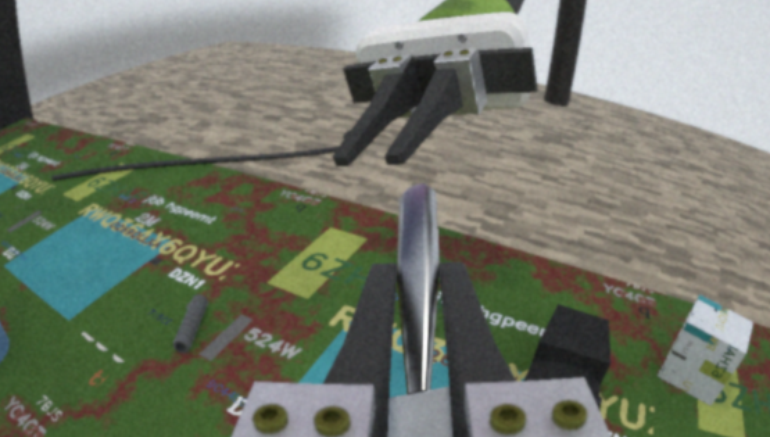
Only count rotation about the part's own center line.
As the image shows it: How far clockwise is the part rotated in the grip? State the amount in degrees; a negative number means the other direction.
-23
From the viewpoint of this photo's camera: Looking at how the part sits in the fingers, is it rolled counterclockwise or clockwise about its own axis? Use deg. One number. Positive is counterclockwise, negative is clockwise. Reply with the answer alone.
23
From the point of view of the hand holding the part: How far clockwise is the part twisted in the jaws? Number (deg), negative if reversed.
-23
